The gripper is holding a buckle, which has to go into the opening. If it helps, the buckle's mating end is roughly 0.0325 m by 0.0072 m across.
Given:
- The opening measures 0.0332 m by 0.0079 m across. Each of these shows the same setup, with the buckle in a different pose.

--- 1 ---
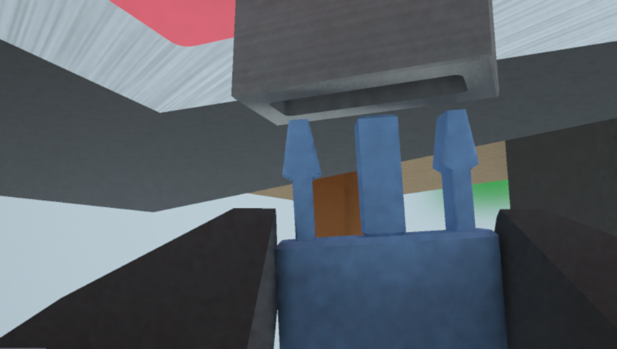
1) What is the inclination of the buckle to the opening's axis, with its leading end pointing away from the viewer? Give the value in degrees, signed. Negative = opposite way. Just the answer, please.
-9

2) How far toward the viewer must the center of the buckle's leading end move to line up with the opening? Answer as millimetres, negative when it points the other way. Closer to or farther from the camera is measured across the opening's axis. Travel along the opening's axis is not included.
1.5

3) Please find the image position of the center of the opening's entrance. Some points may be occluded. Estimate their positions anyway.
(364, 97)

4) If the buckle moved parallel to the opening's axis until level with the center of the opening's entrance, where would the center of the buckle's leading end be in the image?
(374, 100)

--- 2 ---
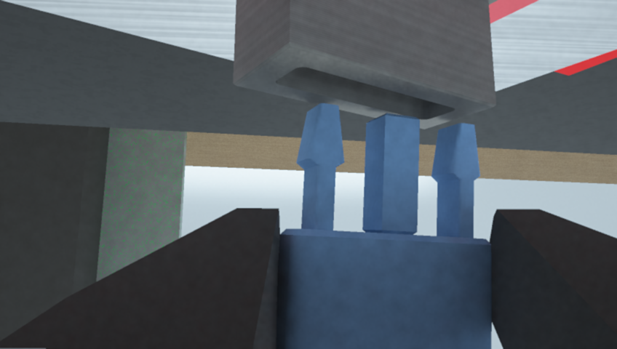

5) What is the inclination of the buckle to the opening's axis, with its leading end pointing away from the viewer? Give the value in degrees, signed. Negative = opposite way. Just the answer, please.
-4

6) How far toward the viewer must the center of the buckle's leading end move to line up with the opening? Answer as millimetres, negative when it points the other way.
5.4

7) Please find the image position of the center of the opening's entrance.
(371, 97)

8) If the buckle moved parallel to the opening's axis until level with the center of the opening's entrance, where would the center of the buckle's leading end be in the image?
(392, 106)

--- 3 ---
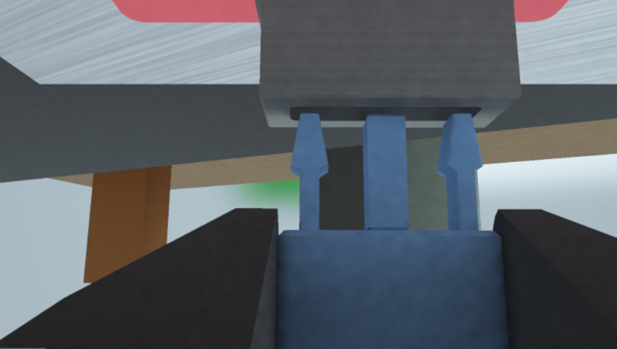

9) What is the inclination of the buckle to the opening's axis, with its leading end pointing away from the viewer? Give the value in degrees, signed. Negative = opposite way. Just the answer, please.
0

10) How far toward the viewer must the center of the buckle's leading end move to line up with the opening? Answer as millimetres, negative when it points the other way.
0.0

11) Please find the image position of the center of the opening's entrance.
(382, 114)

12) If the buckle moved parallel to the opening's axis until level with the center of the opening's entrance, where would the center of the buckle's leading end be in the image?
(382, 114)

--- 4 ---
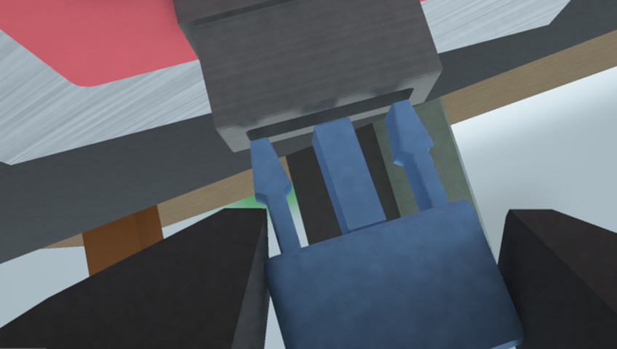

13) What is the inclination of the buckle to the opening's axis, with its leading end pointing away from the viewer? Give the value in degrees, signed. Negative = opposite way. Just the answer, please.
4

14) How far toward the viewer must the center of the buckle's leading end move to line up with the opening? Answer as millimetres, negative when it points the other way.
-6.8

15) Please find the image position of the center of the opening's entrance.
(329, 115)

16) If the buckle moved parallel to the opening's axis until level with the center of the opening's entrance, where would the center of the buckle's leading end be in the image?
(323, 105)
